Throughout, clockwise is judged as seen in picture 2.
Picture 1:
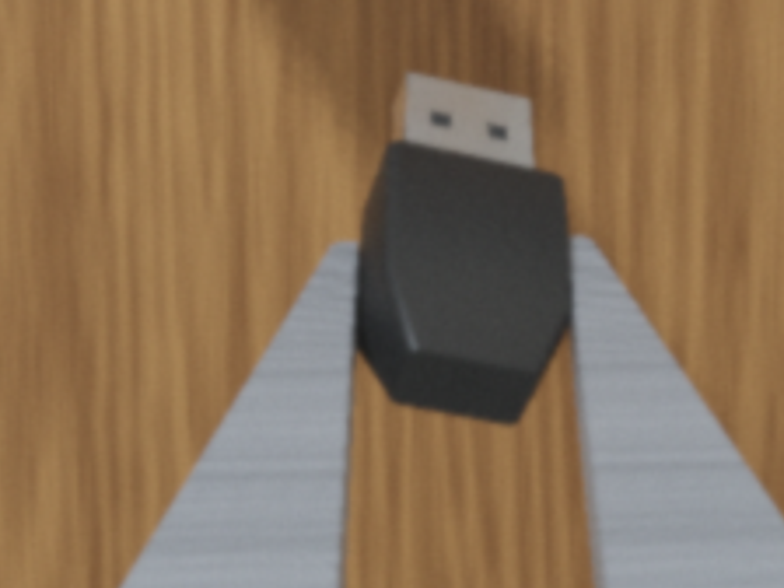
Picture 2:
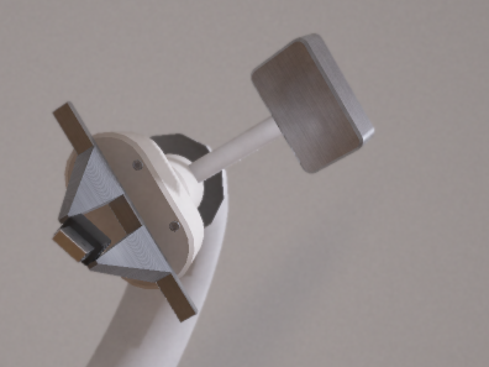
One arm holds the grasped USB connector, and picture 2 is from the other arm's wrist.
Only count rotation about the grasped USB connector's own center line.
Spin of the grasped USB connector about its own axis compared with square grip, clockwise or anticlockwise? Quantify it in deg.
Anticlockwise, 17°
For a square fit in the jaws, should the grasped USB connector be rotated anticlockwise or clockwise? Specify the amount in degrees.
Clockwise, 17°
